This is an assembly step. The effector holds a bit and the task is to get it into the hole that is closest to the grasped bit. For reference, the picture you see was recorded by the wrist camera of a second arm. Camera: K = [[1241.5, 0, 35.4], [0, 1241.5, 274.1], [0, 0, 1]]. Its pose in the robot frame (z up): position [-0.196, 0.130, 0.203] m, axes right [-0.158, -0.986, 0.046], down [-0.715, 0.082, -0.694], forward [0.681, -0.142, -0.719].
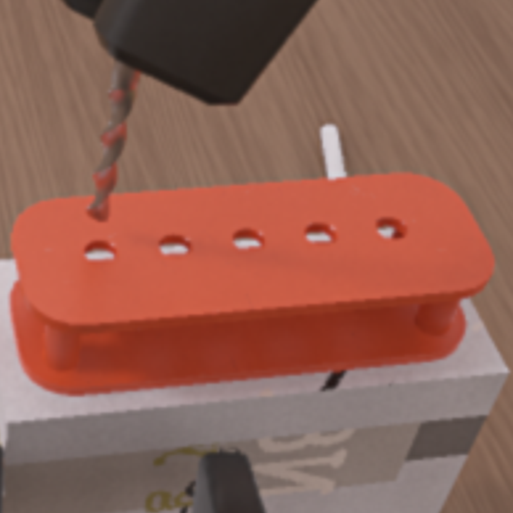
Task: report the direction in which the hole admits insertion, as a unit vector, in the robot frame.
[0.00, 0.00, -1.00]
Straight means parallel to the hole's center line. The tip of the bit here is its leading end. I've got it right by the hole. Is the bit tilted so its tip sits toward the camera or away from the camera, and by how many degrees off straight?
Tip away from the camera, 13.6°
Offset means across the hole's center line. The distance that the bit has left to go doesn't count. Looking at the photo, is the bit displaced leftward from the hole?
Yes
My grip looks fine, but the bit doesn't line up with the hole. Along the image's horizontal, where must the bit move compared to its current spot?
To the right of it.
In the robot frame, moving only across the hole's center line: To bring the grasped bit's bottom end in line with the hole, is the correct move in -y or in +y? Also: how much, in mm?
0 mm
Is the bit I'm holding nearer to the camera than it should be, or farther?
It's farther than it should be.
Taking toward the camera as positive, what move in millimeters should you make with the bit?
2 mm
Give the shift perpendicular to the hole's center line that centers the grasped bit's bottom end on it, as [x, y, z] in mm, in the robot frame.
[-2.3, -0.5, 0.0]
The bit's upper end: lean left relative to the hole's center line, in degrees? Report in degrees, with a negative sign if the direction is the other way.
-3.1
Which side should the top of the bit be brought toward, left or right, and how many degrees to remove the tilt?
Left, 3.1°
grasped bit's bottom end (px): (96, 215)
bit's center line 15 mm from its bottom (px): (110, 149)
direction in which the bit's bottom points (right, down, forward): [-0.07, 0.50, 0.86]
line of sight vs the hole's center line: 45.4 degrees
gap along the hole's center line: 4 mm
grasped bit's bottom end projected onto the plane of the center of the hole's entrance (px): (93, 239)
